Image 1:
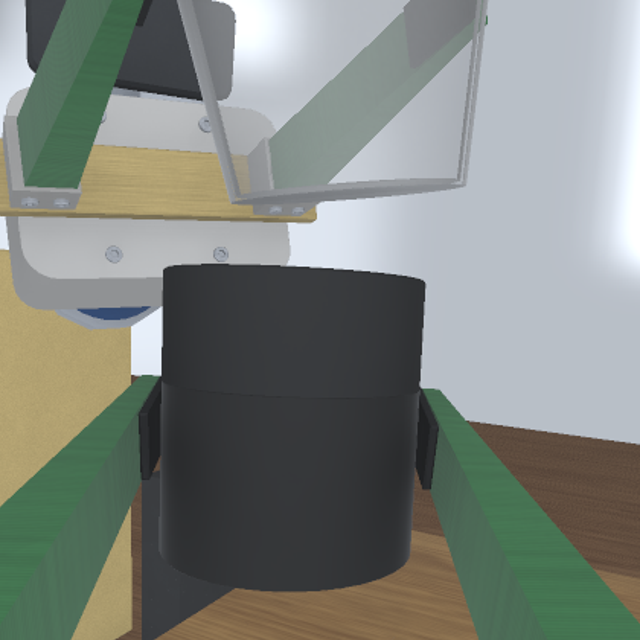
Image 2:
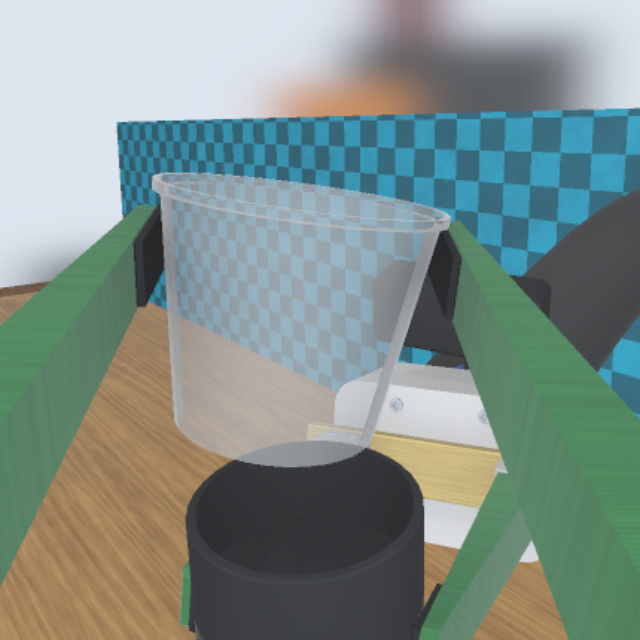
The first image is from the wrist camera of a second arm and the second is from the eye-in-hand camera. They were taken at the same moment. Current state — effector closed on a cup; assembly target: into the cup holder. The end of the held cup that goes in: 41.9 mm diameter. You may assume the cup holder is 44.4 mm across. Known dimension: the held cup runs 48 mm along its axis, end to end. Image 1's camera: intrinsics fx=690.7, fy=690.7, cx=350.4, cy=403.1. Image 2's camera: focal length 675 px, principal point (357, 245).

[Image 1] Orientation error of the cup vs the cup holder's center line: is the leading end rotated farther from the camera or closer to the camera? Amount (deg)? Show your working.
Leading end at (348, 195)
20 mm back along its center line: (339, 74)
If it were straight, that would be at (353, 78)
The difference has a component of 5.2 px closer to the camera
At about 2.04 px/mm, that's 5.2 / 2.04 = 2.5 mm
Its tail end leans asin(2.5 / 20) = 7° that way, so its leading end points farther from the camera
Final answer: Farther, 7°
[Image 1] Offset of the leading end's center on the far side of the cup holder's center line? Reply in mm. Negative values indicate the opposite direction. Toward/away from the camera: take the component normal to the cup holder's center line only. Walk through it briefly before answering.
Image 1: leading end at (348, 195), cup holder at (296, 276)
Image 2: leading end at (275, 418), cup holder at (305, 499)
Let g be the gap along the axis, d the offset away from image 1's camera, and s the offset to the right in image 1
s ≈ 8.8 mm
In image 1 it looks 14.7 mm out along the axis: 1.0 g - 0.06 d = 14.7
In image 2 it looks -5.6 mm across the axis (right is positive): -0.47 d - 0.88 s = -5.6
Solving: g = 14.4 mm, d = -4.6 mm
Final answer: -4.6
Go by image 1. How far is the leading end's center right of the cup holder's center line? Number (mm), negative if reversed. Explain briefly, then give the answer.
Leading end at (348, 195), cup holder at (296, 276)
Gap along the axis ≈ 14.4 mm
Pushed straight in, it lands at (344, 276)
Its miss has a component of 48.1 px right
Scale that way ≈ 5.43 px/mm
Offset = 48.1 / 5.43 = 8.9 mm
Final answer: 8.9
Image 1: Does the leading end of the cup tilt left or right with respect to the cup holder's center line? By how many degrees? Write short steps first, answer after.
Leading end at (348, 195)
20 mm back along its center line: (339, 74)
If it were straight, that would be at (353, 78)
The difference has a component of 14.1 px left
At about 5.76 px/mm, that's 14.1 / 5.76 = 2.4 mm
Its tail end leans asin(2.4 / 20) = 7° that way, so its leading end points right
Final answer: Right, 7°
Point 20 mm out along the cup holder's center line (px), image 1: (300, 165)
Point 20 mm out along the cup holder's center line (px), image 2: (302, 409)
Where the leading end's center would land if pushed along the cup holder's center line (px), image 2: (278, 478)
